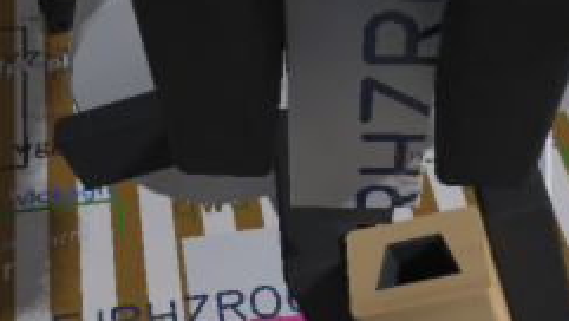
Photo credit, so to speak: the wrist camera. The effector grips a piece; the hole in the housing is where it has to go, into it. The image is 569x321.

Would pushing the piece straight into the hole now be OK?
No. Tilt the piece's back end 16 deg left and 6 deg to the far side, pivoting on its tip. Turn it 3 deg counterclockwise, as seen from its back end. Move the piece 3.7 mm right and 4.0 mm to the near side. Then guide it straight in.
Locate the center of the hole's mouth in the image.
[415, 259]
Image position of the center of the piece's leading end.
[353, 206]
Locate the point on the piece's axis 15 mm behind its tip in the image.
[357, 106]
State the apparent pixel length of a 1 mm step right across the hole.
9.6
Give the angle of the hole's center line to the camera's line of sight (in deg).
36
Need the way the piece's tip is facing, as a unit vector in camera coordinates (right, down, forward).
[-0.06, 0.62, 0.78]
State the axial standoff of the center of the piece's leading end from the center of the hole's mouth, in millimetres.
7.3
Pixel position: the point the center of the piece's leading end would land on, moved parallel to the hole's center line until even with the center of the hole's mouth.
[371, 246]
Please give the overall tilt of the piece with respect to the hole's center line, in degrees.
17
